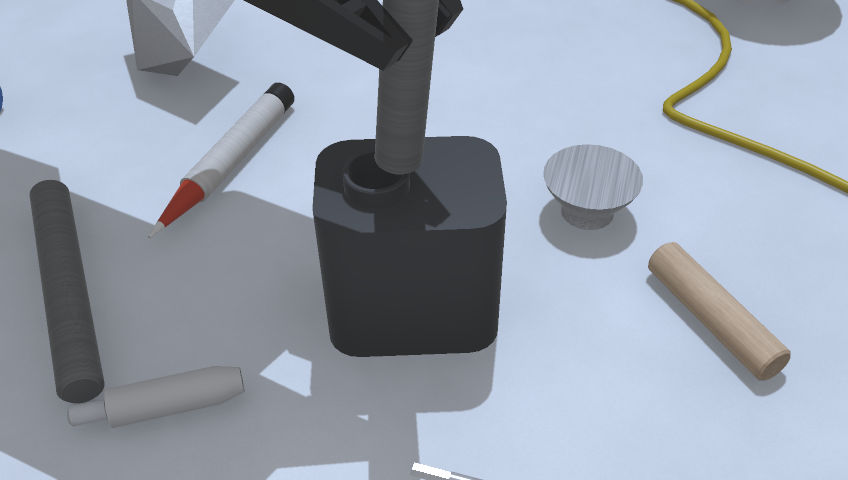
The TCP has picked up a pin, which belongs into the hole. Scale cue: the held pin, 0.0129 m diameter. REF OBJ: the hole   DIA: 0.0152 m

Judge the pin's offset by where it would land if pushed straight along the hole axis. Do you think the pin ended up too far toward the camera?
No
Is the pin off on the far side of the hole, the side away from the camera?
Yes
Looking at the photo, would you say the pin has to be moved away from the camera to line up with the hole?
No
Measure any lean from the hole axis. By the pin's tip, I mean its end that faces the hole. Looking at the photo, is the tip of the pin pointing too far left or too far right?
It's pointing too far left.
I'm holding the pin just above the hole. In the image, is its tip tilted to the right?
No
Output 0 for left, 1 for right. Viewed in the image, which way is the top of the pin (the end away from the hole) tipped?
1
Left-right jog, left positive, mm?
6 mm
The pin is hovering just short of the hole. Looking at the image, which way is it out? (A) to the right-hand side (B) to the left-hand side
A
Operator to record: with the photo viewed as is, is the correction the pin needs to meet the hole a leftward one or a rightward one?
Leftward
